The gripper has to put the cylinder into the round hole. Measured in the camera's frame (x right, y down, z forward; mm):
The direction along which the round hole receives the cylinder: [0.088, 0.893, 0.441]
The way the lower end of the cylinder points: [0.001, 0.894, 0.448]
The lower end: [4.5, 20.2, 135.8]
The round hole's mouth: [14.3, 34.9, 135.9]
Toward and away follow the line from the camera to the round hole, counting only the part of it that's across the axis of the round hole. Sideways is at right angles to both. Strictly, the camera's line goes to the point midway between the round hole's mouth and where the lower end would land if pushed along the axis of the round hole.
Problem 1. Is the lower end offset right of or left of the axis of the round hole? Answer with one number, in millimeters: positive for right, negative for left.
-9
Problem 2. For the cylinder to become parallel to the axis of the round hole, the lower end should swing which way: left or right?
Right
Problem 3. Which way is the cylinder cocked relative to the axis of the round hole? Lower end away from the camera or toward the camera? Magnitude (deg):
Away, 0.2°
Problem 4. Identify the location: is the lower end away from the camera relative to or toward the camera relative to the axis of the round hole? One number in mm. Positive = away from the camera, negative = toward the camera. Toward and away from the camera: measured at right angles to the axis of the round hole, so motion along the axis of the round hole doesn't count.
6
